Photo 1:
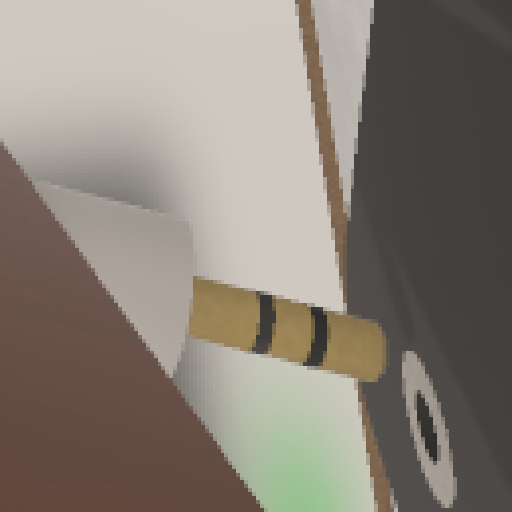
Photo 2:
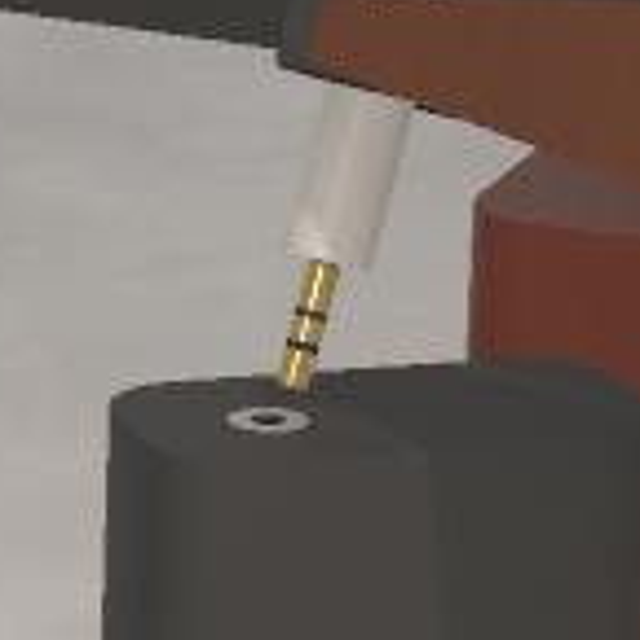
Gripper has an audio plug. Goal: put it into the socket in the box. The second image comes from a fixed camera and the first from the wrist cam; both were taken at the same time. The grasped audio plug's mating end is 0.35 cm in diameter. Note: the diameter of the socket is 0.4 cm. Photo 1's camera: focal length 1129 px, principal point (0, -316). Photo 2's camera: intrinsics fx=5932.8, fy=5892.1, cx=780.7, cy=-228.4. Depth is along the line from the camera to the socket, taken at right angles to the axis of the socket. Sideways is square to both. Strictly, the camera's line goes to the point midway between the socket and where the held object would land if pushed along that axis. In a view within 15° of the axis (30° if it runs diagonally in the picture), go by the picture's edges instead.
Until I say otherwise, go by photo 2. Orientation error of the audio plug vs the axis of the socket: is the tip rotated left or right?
Left
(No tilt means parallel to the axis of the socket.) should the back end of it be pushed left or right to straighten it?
left
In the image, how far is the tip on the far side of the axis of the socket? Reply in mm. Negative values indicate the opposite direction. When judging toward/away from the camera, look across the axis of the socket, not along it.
4
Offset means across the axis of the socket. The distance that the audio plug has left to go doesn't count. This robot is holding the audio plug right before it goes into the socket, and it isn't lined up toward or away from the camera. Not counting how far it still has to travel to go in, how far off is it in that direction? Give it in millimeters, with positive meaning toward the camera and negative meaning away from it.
-4 mm
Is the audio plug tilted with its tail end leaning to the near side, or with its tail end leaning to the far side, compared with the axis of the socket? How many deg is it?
Far side, 16°
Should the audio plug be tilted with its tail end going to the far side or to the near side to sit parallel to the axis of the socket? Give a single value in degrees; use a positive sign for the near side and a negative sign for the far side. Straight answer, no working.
16
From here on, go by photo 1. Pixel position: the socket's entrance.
(427, 426)
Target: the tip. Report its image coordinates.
(380, 353)
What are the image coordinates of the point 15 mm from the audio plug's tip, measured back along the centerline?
(155, 296)
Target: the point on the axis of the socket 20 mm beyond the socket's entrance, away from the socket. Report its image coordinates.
(116, 457)
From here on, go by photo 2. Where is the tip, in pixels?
(291, 388)
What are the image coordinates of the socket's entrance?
(268, 419)
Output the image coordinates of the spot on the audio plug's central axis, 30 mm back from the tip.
(364, 117)
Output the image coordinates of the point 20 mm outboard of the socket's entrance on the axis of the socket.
(275, 237)
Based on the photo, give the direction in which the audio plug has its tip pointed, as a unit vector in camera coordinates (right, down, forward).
[-0.25, 0.96, -0.11]
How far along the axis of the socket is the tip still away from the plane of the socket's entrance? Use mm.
2 mm
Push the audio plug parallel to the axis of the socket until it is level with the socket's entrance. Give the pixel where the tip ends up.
(290, 409)
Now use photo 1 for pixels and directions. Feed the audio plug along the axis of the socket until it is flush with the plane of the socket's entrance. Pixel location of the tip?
(416, 350)
